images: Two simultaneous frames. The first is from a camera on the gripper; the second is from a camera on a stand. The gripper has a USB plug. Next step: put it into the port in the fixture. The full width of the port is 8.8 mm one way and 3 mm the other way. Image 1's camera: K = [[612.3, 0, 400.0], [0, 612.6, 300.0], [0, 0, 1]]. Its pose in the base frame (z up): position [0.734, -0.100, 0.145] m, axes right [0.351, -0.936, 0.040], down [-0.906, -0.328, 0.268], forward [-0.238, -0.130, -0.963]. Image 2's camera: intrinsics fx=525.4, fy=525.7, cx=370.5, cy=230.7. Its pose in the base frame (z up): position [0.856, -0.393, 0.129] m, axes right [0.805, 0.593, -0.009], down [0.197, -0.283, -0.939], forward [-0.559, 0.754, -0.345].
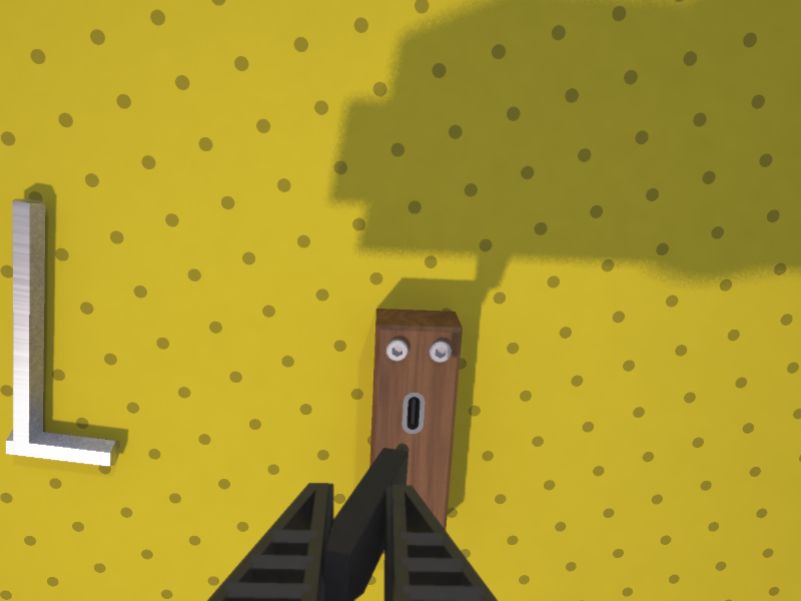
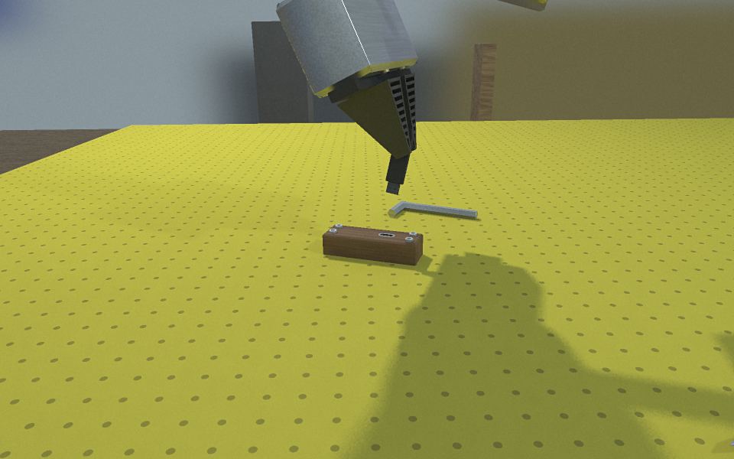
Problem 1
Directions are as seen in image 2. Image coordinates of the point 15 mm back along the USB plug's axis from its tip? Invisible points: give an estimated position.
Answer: [397, 170]
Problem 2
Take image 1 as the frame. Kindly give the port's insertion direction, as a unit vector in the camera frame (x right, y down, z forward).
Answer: [-0.04, -0.27, 0.96]
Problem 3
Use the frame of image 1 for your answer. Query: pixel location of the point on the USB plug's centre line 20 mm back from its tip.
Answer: [377, 506]
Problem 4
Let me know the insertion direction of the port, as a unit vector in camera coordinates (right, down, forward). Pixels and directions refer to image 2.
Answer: [0.01, 0.94, 0.34]
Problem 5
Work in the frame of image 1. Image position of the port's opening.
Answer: [413, 413]
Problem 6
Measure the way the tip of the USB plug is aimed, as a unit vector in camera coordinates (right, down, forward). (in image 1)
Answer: [0.21, -0.10, 0.97]
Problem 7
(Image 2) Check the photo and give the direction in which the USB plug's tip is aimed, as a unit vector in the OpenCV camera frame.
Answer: [-0.21, 0.97, 0.15]
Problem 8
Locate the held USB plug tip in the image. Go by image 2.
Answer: [391, 193]
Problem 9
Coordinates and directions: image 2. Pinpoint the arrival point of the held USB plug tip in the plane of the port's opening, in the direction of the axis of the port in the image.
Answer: [391, 233]
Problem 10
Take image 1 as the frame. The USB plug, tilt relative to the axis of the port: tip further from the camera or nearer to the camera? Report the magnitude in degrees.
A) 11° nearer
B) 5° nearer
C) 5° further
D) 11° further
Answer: D
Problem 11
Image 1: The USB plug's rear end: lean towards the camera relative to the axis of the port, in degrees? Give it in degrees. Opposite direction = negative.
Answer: 11
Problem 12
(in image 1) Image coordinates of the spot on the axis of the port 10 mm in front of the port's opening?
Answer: [416, 432]
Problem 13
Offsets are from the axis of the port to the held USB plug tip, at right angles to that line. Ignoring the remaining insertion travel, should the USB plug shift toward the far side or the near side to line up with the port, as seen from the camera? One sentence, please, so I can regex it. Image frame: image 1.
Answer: It should shift toward the far side.
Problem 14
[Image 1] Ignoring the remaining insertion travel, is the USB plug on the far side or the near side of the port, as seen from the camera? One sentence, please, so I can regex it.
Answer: It is on the near side.
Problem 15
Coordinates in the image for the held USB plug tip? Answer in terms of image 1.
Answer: [401, 462]
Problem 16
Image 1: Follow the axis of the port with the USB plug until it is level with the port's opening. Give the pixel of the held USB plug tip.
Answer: [397, 404]
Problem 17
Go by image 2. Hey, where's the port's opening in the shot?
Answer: [386, 235]
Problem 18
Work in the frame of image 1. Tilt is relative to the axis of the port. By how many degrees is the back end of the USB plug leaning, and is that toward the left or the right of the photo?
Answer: 13°, toward the left.
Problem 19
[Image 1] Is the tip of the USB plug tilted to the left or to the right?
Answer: The tip is tilted to the right.
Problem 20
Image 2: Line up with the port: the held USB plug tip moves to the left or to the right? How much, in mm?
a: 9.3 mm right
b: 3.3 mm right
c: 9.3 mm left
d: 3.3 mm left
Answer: d
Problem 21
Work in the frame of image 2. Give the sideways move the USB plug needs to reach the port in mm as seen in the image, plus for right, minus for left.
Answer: -3.3 mm
